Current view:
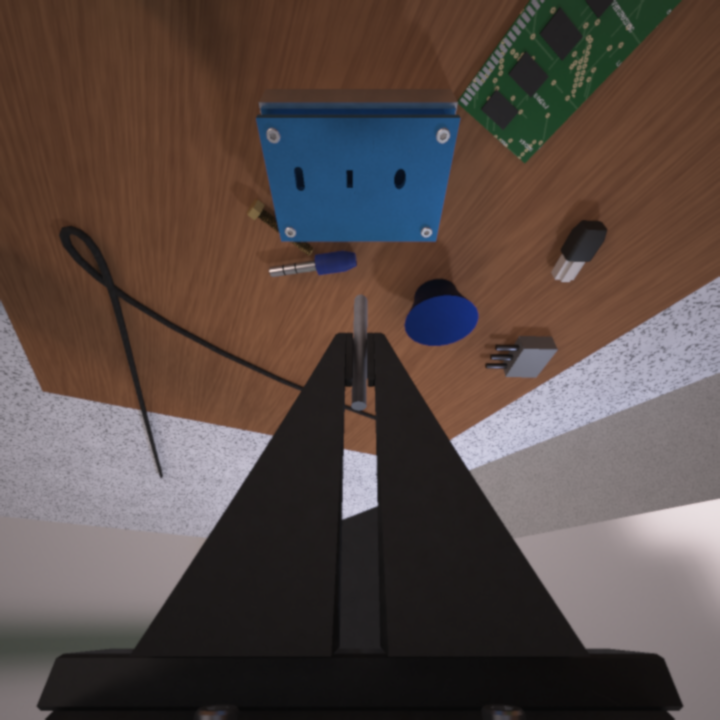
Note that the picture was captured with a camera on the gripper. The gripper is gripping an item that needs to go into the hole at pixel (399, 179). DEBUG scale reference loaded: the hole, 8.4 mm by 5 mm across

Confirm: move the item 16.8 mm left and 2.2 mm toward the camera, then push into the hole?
Not yet. That move goes the wrong way. Tilt the item's tail end 2° right and 12° toward the camera, pivoting on its tip. Move the item 16.8 mm right and 2.2 mm toward the camera. Then guide it straight in.

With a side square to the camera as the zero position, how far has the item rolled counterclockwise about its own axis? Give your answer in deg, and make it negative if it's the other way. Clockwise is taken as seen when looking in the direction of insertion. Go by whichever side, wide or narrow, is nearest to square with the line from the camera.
1

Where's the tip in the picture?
[360, 301]

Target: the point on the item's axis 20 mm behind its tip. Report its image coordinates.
[359, 361]

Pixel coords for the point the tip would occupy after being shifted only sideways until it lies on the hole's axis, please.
[416, 291]

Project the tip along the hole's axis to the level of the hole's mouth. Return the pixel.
[360, 189]
